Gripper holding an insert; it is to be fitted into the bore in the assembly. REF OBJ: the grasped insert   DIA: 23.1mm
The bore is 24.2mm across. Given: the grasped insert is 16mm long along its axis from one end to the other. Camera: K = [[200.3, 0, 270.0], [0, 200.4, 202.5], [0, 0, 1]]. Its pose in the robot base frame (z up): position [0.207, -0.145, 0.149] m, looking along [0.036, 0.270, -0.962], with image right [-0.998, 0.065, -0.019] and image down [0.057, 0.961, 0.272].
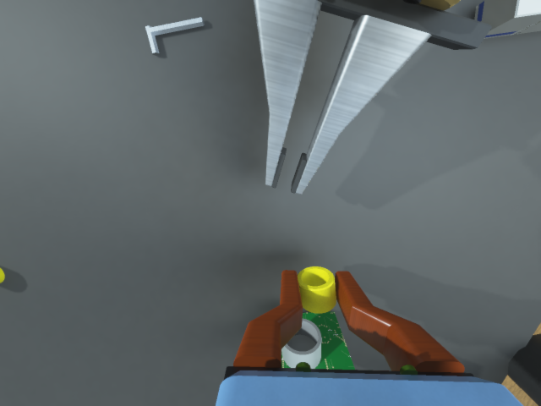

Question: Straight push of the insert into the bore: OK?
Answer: No. Tilt the insert's tail end 6° to the right, pivoting on its leading end. Move the insert 12 mm to the left and 4 mm further from the camera. Then push it straight in.
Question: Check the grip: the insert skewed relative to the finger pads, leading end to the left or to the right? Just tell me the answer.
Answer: right
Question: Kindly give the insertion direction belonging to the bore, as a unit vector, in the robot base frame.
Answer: [0.00, 1.00, 0.00]
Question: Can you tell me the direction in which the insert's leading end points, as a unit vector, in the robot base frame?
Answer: [-0.10, 0.99, 0.00]
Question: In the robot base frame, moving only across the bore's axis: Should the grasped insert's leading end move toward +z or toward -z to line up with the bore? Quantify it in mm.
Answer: -z, 5 mm
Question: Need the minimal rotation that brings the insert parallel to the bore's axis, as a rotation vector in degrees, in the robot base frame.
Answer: [0, 0, -6]
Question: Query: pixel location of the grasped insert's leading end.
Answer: (317, 298)
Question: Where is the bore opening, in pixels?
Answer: (300, 334)
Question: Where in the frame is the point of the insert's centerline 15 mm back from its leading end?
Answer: (315, 278)
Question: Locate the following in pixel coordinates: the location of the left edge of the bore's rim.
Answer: (283, 333)
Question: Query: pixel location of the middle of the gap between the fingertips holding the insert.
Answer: (315, 282)
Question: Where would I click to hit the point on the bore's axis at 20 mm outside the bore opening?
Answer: (300, 311)
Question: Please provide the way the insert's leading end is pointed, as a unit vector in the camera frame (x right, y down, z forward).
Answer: [0.16, 0.95, 0.26]
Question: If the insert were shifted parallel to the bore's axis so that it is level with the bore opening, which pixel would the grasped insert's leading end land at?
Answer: (317, 341)
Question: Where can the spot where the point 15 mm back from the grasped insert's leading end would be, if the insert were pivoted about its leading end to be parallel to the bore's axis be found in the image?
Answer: (317, 278)
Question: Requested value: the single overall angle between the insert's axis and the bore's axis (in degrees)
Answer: 6°
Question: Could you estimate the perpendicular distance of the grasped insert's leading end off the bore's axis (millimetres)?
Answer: 12 mm
